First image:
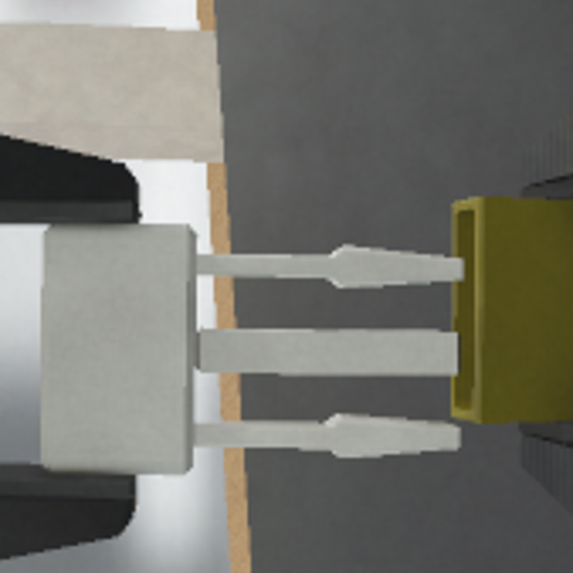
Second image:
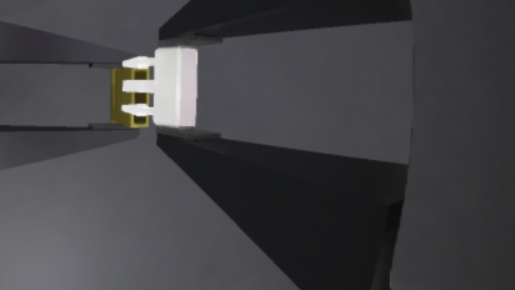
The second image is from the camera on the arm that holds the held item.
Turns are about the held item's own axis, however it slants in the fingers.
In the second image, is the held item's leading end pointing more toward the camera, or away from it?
Away
